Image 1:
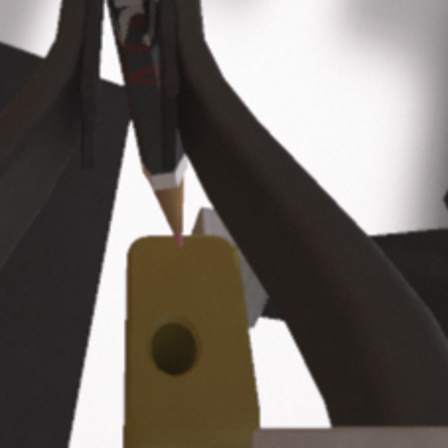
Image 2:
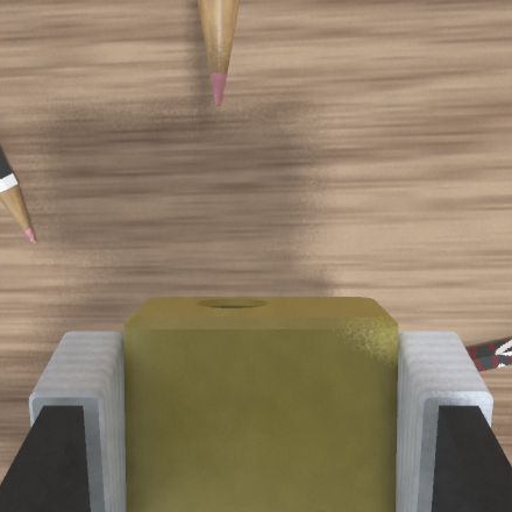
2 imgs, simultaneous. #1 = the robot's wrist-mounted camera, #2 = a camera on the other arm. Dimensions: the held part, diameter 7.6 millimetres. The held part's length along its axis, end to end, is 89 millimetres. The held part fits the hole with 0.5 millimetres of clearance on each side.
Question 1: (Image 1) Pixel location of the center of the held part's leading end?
(180, 244)

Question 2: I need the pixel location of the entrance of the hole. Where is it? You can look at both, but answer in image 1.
(173, 345)

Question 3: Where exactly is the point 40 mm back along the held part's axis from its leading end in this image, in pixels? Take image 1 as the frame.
(142, 55)

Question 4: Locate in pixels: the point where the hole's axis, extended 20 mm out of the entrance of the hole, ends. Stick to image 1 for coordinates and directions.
(177, 265)

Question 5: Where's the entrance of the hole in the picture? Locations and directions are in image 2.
(232, 303)

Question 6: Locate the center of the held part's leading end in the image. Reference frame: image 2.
(218, 105)

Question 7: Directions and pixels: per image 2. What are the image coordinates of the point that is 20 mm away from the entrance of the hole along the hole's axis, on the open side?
(232, 159)

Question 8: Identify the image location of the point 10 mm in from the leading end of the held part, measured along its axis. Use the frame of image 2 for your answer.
(218, 34)

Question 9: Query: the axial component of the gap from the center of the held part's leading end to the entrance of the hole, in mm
27 mm

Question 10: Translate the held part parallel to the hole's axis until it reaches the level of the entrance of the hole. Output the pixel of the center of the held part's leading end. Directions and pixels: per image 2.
(219, 303)

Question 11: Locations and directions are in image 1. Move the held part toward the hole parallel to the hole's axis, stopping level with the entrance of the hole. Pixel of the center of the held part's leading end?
(174, 356)

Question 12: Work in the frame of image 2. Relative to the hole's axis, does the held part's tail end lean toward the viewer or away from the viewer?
away

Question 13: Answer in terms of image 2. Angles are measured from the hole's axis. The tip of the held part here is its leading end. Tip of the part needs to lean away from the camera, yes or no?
Yes

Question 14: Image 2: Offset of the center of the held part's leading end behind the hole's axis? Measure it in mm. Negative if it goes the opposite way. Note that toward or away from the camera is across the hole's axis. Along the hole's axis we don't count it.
0

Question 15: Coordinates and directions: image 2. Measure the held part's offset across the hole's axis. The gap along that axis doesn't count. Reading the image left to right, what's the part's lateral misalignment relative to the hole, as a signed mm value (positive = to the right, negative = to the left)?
-2 mm

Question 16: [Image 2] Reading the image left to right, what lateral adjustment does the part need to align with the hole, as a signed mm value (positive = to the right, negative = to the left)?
+2 mm
